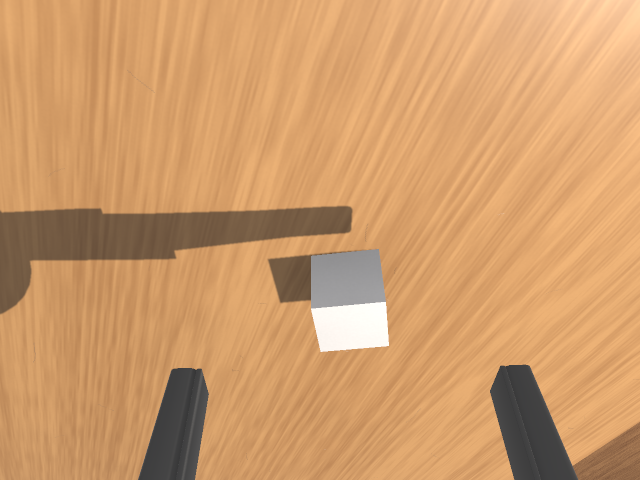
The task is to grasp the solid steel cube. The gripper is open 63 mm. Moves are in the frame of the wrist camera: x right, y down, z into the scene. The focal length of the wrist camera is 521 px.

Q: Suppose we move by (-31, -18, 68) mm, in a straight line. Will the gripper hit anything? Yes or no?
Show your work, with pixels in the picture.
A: Path of the gripper's tip: (350, 379) to (250, 275)
Height above the table: 56 mm to -6 mm
After 45 mm, a finger hits the solid steel cube at (387, 322).
Answer: Yes
